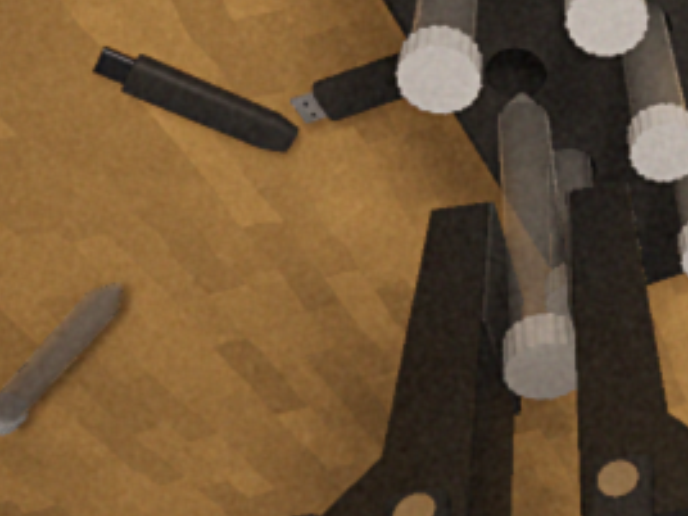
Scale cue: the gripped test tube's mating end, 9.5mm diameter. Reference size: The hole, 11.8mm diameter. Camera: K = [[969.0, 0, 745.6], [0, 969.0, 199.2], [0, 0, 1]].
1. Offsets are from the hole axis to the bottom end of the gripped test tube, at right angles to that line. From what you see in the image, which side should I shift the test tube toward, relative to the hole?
The left

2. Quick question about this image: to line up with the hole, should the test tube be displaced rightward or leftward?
It should be displaced leftward.

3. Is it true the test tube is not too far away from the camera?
No

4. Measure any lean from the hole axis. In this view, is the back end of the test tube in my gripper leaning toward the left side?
No

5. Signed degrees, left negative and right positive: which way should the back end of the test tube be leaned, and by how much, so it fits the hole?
-2.5°
